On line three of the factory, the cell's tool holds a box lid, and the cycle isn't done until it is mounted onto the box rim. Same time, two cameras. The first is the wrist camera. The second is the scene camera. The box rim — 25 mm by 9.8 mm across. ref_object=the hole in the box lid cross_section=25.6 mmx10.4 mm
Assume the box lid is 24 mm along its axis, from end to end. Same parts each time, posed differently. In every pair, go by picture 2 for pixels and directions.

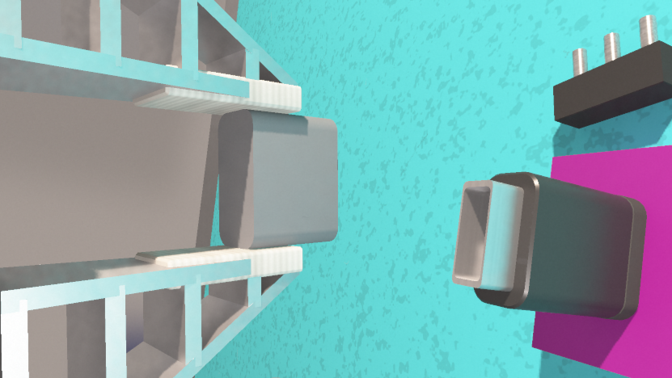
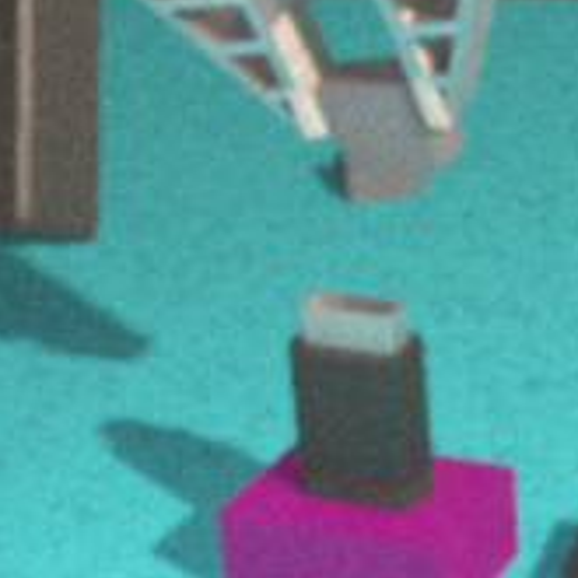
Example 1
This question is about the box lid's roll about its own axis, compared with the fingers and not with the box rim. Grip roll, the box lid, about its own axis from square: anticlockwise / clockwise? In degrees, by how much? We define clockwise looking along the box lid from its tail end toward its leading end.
0°
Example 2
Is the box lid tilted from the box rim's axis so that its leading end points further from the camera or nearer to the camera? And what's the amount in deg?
Further, 9°
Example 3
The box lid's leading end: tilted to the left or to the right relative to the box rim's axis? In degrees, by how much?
Right, 16°
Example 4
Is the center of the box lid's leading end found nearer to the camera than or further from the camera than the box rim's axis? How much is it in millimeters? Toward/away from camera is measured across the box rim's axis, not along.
Further, 13.2 mm
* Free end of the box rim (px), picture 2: x=352, y=303

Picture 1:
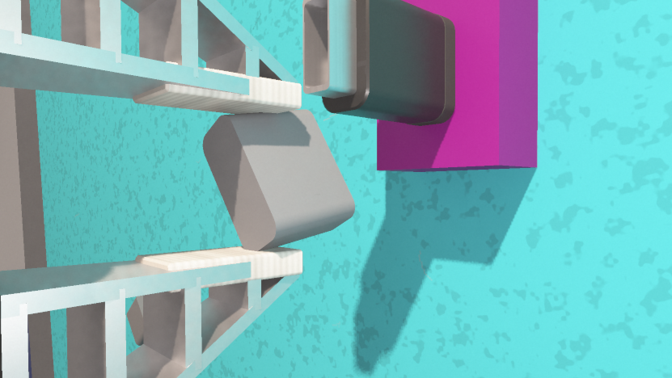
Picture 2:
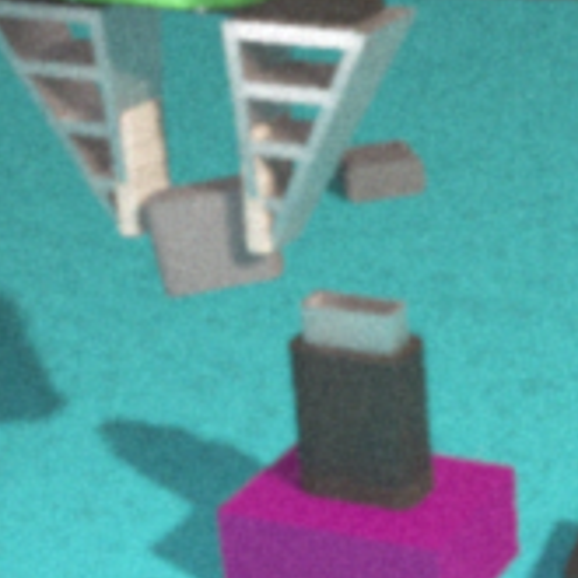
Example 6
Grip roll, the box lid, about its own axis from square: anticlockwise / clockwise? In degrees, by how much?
Anticlockwise, 26°
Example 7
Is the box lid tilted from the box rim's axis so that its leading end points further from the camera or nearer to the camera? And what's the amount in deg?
Nearer, 5°
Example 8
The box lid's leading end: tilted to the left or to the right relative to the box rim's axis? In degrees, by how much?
Right, 7°
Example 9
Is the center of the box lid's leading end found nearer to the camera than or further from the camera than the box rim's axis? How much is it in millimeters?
Further, 13.4 mm
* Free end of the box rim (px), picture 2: x=352, y=303

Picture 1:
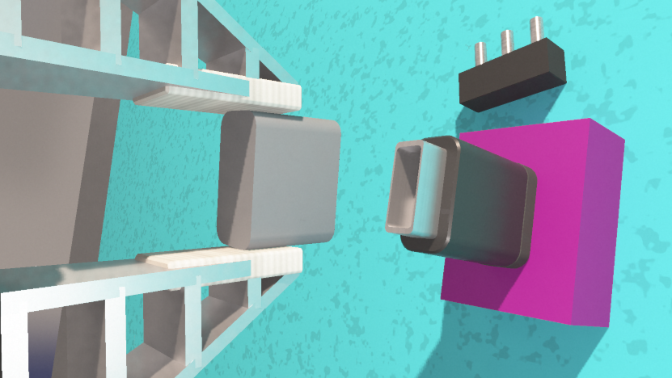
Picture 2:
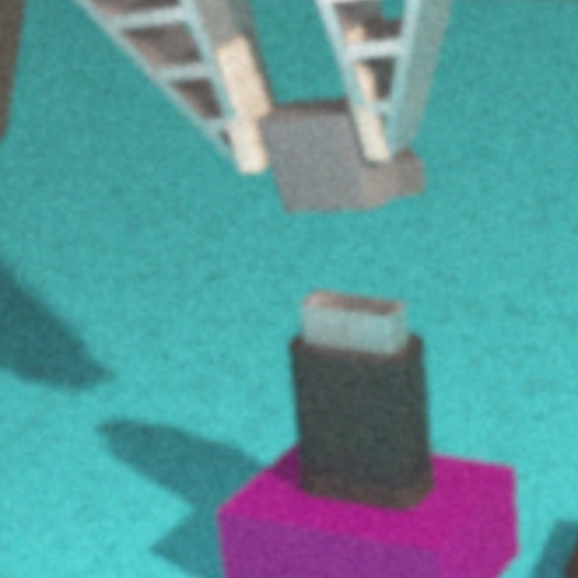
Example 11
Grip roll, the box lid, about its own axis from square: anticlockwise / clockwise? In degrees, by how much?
Clockwise, 6°
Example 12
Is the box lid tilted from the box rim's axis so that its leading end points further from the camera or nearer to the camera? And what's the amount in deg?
Nearer, 3°
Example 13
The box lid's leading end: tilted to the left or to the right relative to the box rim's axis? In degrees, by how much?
Right, 11°
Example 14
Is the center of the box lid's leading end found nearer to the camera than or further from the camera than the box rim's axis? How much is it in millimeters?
Further, 6.2 mm
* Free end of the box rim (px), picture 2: x=352, y=303
